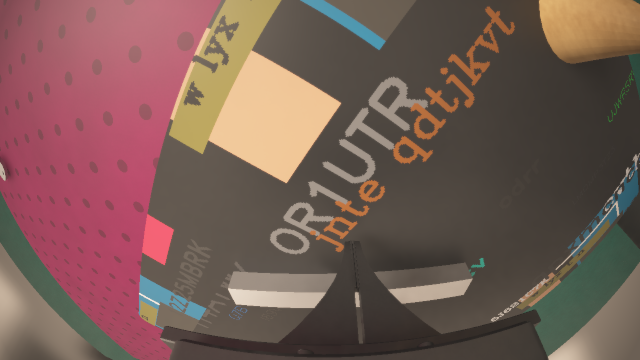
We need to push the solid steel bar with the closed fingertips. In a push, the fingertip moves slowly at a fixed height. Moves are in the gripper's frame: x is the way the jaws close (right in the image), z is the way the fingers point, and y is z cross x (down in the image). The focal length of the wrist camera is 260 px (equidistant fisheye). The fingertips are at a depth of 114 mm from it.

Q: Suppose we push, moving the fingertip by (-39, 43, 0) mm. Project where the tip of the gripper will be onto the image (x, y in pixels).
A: (279, 296)

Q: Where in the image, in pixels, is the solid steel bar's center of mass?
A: (353, 290)

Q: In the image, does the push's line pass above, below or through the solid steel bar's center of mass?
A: Above it

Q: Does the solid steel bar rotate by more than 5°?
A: Yes.

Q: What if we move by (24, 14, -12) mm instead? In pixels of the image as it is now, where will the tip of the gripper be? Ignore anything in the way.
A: (402, 280)
